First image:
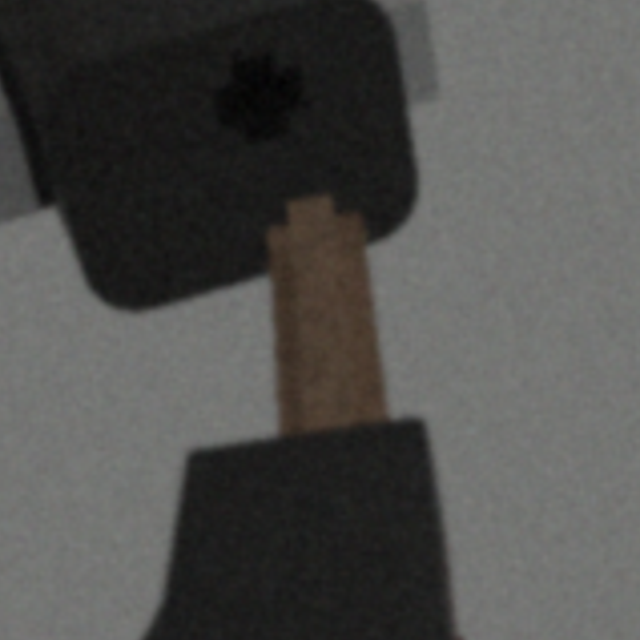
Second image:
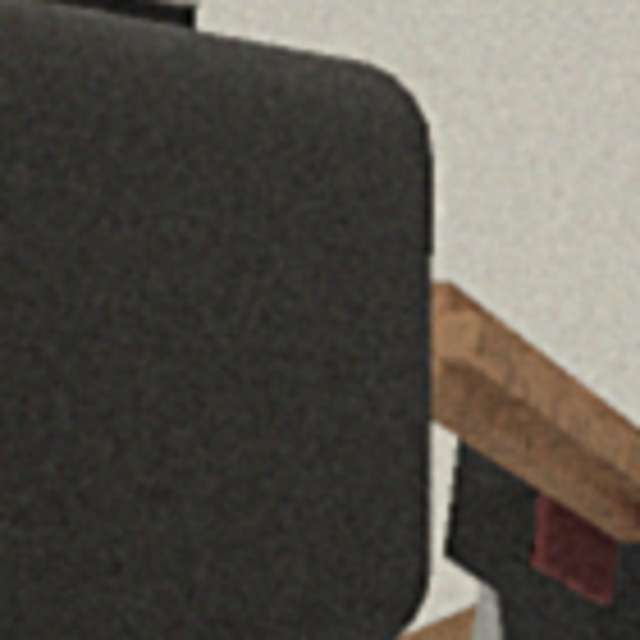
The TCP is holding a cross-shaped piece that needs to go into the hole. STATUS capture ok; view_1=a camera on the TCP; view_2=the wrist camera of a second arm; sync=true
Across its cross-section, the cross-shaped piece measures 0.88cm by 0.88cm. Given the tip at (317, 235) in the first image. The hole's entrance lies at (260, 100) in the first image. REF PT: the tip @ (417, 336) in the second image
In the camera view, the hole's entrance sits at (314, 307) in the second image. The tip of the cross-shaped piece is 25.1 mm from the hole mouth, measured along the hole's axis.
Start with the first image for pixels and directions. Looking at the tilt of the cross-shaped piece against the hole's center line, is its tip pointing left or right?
right
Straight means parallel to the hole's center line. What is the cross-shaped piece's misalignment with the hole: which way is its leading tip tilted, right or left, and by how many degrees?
Right, 14 degrees
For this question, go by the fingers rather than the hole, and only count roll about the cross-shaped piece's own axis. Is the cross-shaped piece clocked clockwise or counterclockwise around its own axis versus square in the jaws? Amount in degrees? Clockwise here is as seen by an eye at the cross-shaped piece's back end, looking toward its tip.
0°
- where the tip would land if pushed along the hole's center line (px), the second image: (259, 338)
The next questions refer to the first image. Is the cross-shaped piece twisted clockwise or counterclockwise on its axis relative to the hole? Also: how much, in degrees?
1° counterclockwise
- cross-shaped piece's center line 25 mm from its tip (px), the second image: (522, 410)
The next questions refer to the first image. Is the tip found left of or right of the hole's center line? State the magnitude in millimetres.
1.3 mm left
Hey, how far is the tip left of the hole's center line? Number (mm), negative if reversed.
1.3
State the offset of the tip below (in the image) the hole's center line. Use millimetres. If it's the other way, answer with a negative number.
4.3
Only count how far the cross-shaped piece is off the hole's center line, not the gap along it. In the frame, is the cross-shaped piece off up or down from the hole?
down
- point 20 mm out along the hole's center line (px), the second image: (439, 308)
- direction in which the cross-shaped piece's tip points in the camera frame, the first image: [-0.05, -0.56, 0.83]
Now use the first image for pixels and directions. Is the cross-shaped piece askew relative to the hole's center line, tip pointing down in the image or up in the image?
up
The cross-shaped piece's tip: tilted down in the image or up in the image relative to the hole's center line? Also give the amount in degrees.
6° up
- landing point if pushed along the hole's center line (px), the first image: (250, 139)
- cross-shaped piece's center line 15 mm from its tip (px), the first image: (325, 324)
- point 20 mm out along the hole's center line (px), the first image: (314, 171)
